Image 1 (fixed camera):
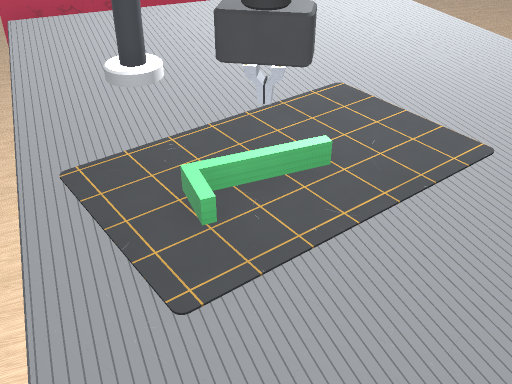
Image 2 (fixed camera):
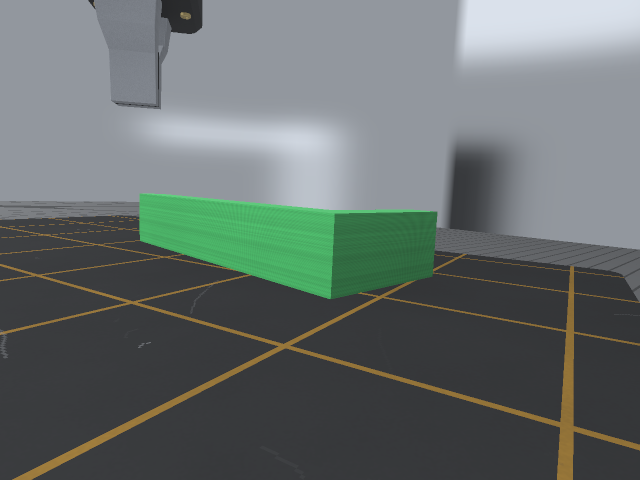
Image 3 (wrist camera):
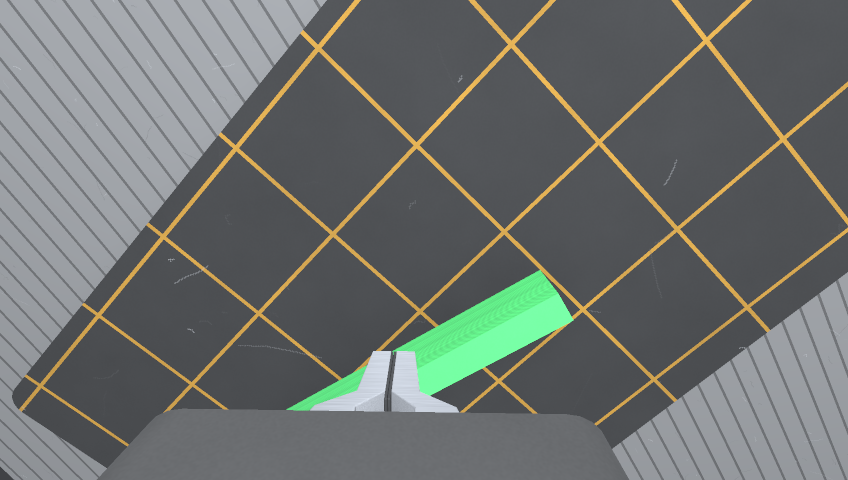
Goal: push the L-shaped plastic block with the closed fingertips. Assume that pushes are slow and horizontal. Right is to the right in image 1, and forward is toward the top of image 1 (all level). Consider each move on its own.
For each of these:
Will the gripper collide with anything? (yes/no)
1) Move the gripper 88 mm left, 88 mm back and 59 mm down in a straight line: yes
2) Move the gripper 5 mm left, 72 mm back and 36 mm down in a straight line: no
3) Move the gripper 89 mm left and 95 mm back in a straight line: no
